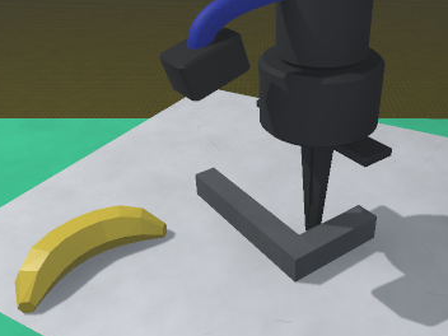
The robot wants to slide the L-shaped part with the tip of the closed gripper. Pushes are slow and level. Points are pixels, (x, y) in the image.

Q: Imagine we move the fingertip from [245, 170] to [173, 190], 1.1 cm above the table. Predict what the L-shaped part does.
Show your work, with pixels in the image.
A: In the image, it goes mostly left.
The center of mass is at [275, 223].
The push's line passes above the center of mass.
Pushing left, above the center of mass, turns it counterclockwise.
Answer: It slides, and turns counterclockwise by about 15° (seen from above).
